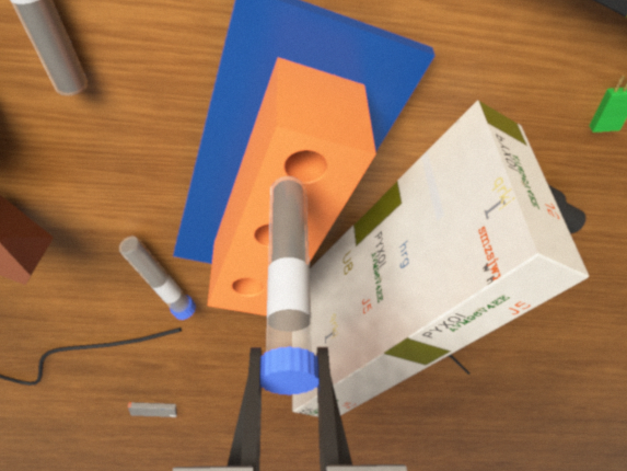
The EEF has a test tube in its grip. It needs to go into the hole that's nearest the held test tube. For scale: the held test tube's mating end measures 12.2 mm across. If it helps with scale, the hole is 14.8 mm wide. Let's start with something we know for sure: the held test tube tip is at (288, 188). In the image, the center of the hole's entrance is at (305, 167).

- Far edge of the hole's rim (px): (305, 182)
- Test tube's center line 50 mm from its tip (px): (289, 315)
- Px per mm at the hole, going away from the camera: 2.2
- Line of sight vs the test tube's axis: 44 degrees
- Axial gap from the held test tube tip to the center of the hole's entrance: 1.03 cm
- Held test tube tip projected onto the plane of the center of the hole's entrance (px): (288, 167)

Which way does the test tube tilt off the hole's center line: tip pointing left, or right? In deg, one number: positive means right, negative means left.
0

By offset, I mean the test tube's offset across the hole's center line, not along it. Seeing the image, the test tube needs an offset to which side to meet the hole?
The right

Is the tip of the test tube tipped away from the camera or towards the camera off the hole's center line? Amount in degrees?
0 degrees
